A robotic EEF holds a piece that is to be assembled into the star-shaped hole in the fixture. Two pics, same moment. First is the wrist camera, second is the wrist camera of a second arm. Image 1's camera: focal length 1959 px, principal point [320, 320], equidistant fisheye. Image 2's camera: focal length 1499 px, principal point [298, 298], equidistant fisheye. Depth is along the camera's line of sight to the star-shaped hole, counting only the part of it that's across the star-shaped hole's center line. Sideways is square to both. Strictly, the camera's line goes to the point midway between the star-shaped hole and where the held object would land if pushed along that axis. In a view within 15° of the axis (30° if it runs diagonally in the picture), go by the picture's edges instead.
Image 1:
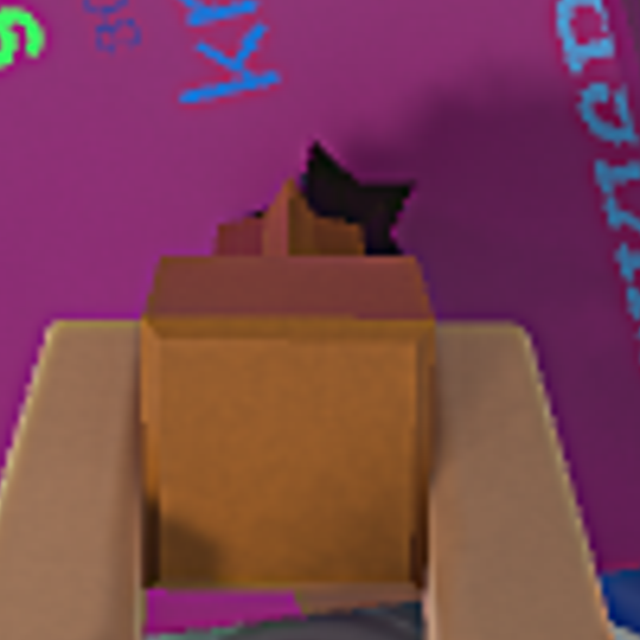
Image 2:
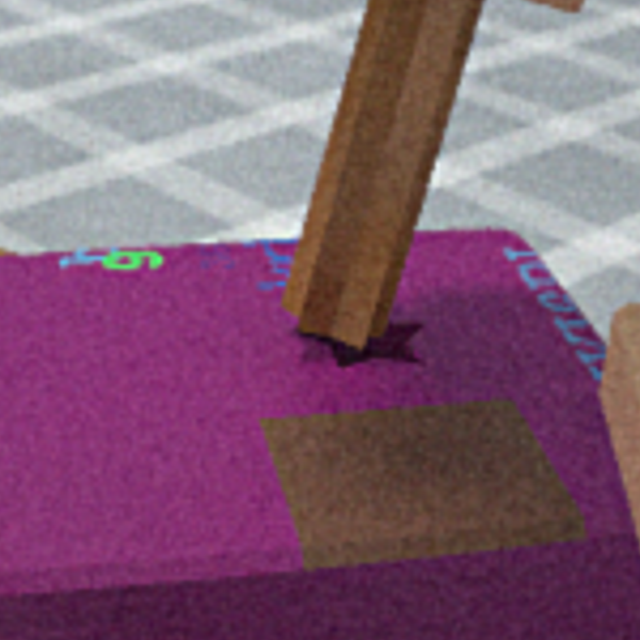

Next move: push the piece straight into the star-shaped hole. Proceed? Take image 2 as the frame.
No. Swing the piece's tail end 13 degrees to the left and 11 degrees toward the viewer, pivoting on its tip. Roll it 16 degrees anticlockwise, as seen from its tail end. Shift the piece 3.9 mm to the right and 1.2 mm away from the viewer. Then guide it straight in.
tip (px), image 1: [289, 247]
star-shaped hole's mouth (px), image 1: [339, 227]
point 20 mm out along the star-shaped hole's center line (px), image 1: [284, 331]
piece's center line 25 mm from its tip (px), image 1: [288, 320]
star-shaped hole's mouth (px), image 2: [366, 337]
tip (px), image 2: [331, 326]
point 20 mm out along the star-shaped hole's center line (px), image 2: [377, 164]
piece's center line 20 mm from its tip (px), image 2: [384, 147]
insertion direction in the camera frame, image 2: [-0.03, 0.89, 0.46]
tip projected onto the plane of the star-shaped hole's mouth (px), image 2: [330, 340]
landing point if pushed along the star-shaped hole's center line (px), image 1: [293, 239]

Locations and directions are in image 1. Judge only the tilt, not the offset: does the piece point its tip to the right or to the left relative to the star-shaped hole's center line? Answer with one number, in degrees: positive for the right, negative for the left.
-6
